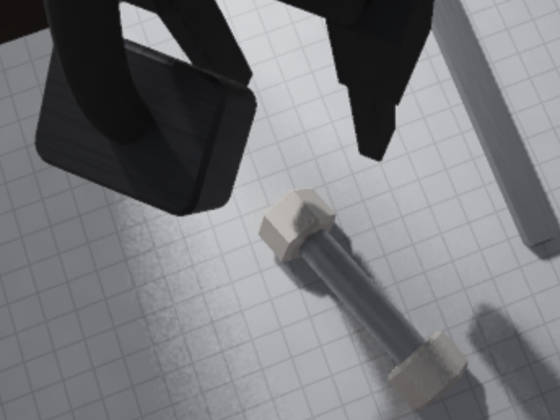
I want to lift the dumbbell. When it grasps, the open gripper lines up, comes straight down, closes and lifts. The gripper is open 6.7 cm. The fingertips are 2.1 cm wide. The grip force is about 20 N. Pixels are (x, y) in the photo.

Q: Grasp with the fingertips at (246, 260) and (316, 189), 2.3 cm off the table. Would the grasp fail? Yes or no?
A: Yes
